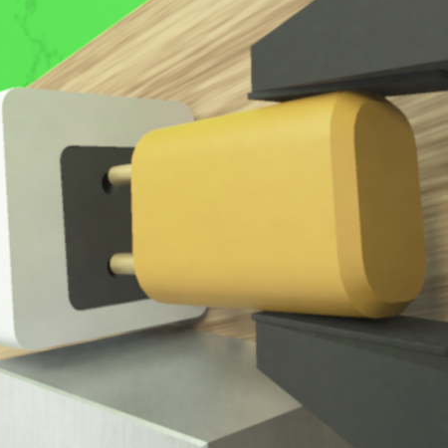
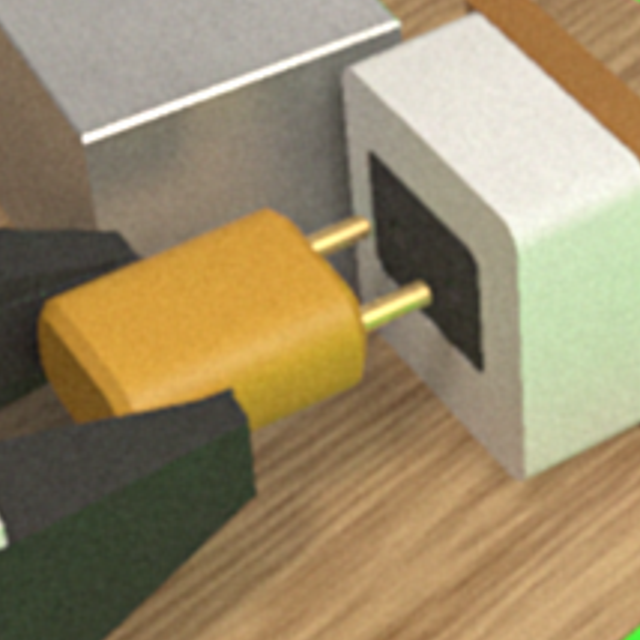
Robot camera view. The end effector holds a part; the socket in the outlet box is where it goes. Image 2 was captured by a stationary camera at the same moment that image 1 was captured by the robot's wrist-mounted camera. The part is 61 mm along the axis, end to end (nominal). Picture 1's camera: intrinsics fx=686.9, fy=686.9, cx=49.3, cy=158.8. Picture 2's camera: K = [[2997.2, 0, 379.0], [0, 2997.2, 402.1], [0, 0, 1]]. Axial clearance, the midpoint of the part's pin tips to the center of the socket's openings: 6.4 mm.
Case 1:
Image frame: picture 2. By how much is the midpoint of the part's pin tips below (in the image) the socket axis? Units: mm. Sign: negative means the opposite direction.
-3

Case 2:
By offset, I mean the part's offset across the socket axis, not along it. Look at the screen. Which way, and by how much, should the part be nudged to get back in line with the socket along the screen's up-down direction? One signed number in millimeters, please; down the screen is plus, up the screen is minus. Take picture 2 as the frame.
+3 mm

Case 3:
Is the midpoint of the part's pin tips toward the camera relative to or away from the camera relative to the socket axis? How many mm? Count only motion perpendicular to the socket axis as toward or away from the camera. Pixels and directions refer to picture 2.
Toward, 5 mm

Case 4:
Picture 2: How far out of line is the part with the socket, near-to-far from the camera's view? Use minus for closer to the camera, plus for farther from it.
-5 mm

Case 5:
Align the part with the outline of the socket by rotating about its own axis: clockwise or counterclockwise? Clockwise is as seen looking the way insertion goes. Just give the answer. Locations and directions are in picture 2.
Counterclockwise

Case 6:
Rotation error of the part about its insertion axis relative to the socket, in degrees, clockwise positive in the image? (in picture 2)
+4

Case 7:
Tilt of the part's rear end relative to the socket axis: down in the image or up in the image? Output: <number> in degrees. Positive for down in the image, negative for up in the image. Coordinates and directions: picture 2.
-1

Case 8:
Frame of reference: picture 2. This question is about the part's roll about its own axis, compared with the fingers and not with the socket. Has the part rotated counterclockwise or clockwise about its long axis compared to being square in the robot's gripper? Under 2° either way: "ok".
Clockwise

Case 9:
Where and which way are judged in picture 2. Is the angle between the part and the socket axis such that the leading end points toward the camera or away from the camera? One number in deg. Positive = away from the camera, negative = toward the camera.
2

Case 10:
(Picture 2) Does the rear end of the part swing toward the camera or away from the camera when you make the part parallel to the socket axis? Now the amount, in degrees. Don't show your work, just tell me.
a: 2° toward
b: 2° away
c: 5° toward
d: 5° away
b
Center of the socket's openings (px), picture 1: (112, 224)
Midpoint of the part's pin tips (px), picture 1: (115, 219)
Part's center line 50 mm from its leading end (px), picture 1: (324, 205)
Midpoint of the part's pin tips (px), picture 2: (395, 257)
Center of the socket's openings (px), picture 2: (424, 262)
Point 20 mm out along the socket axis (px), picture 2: (326, 307)
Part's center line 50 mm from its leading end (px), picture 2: (140, 371)
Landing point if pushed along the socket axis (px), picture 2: (426, 243)
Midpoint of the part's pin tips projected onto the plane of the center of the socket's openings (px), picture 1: (95, 221)
